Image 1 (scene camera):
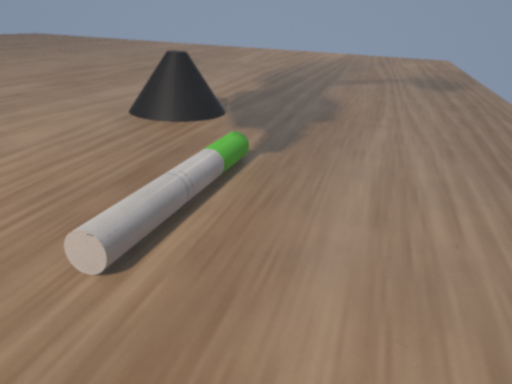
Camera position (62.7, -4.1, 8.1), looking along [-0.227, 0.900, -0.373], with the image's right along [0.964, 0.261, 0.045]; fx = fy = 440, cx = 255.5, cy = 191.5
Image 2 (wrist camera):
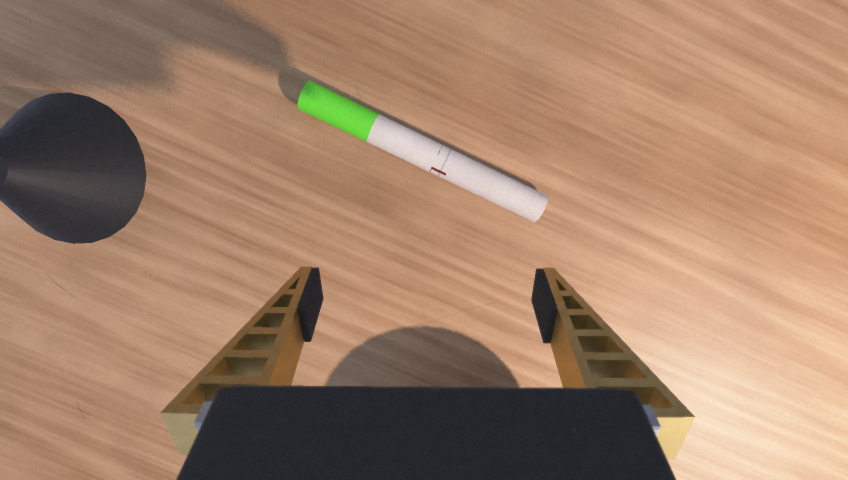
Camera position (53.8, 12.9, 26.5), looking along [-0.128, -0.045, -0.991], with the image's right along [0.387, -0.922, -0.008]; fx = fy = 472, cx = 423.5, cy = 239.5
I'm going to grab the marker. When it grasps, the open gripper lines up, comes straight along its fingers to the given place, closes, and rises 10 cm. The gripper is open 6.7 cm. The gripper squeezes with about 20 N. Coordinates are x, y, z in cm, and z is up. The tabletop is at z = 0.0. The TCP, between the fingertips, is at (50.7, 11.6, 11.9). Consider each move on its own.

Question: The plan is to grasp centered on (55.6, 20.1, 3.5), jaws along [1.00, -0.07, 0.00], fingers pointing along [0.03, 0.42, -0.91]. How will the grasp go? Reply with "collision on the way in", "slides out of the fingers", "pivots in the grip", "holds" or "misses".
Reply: misses

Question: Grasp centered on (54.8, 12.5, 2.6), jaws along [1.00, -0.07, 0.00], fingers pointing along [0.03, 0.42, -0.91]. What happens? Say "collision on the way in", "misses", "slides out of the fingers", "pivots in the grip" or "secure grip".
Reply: misses

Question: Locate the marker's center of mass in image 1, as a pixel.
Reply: (184, 181)
